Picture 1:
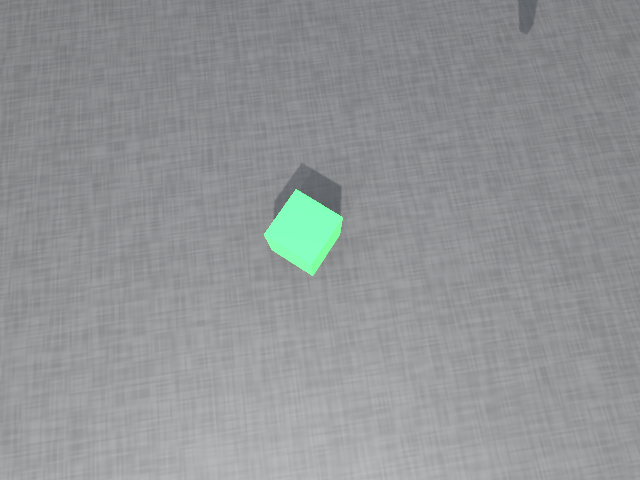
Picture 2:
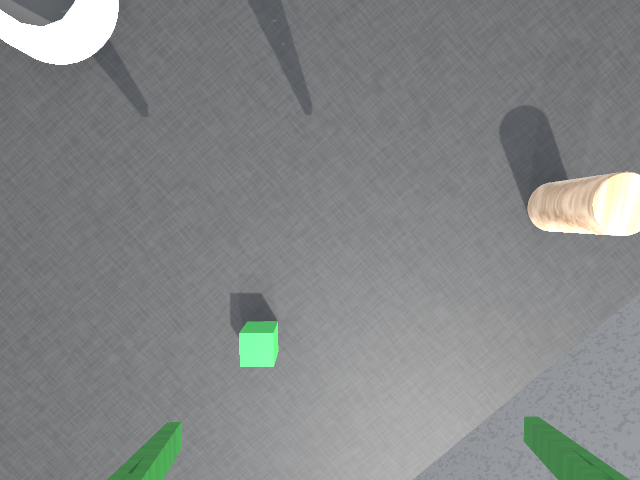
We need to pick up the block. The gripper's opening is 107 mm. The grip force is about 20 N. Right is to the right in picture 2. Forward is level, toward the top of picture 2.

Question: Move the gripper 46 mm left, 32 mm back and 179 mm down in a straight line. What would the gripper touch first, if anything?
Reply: The table
